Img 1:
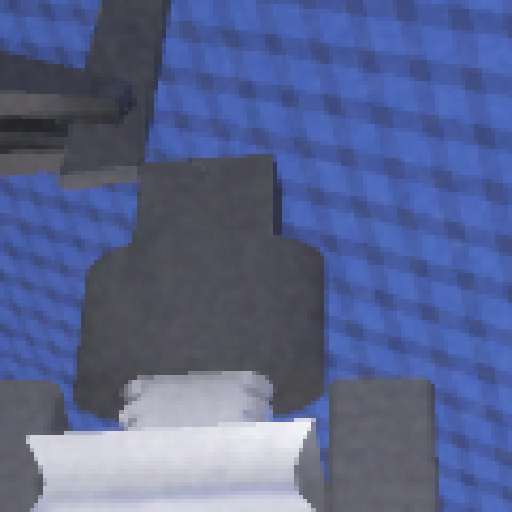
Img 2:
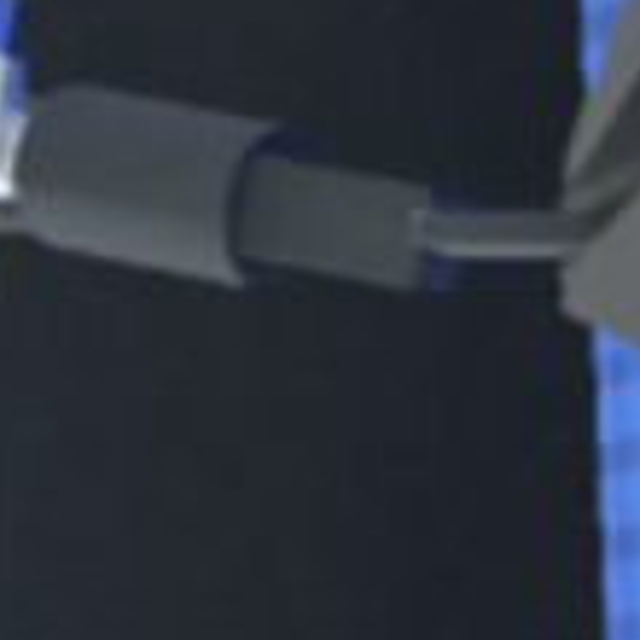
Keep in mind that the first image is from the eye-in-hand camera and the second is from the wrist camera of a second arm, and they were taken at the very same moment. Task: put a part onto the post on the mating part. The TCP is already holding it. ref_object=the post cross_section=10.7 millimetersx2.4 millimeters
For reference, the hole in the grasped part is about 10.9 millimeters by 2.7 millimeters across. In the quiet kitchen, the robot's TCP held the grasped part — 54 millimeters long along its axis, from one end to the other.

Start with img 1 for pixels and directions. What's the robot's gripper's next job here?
Tilt the part's rear end 11 degrees toward the viewer, pivoting on its leading end. Roll it 2 degrees anticlockwise, as seen from its rear end. Shift the part 13.2 mm to the left and 4.1 mm away from the viewer. Then push it straight on.
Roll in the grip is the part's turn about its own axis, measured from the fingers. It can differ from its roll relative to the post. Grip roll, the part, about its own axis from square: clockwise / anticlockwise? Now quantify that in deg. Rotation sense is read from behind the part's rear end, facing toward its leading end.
Anticlockwise, 4 degrees
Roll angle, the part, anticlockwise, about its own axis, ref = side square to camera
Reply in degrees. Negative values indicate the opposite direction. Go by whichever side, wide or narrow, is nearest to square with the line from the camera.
12
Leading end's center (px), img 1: [212, 178]
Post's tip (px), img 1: [99, 181]
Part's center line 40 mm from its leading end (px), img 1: [193, 466]
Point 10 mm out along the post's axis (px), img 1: [89, 232]
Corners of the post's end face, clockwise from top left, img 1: [61, 182], [135, 171], [138, 180], [63, 190]
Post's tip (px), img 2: [425, 233]
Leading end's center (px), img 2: [443, 243]
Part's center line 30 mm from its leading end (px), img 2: [86, 169]
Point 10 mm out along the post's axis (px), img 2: [293, 232]
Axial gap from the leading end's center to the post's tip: 1.8 mm
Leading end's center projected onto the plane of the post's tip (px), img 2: [466, 243]
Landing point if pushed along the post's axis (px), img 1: [212, 169]
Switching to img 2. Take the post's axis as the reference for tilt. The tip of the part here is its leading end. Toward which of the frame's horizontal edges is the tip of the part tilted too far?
Toward the bottom edge
